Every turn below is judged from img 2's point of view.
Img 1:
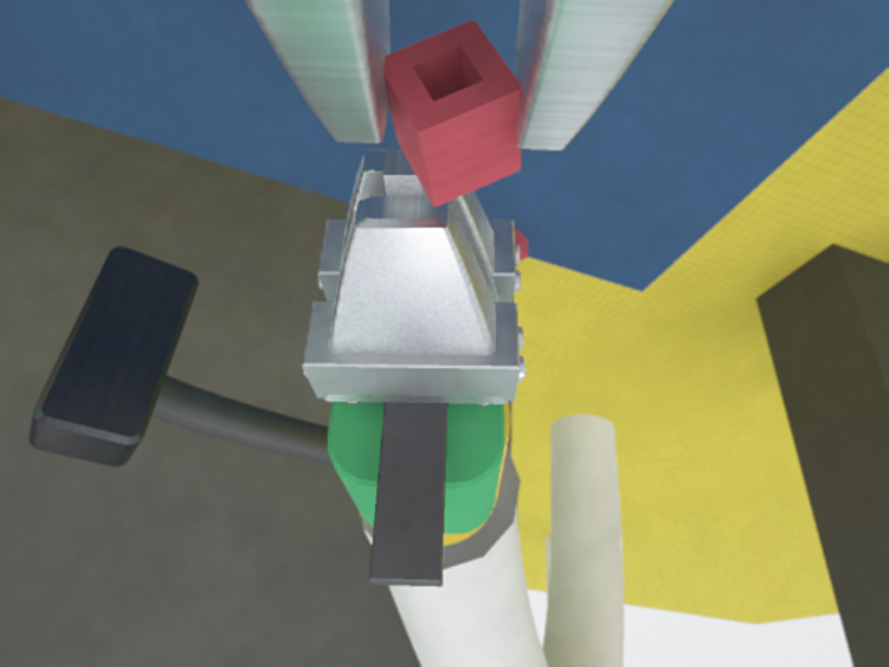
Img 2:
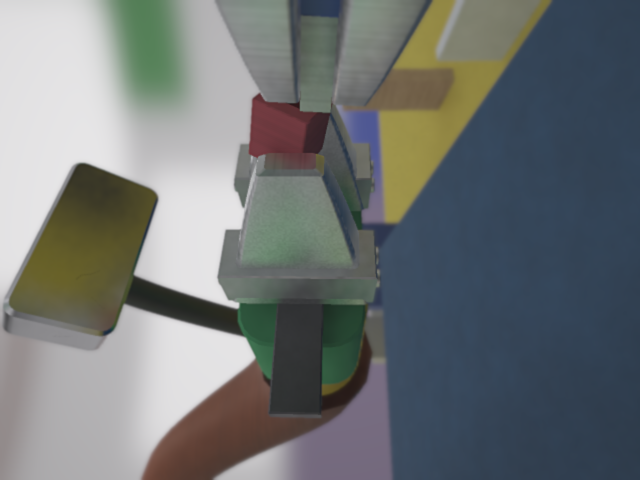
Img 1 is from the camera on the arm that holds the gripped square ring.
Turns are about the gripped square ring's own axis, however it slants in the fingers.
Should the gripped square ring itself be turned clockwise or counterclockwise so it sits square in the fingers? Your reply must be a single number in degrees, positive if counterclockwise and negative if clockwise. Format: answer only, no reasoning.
26
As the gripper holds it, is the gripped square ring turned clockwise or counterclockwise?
Clockwise
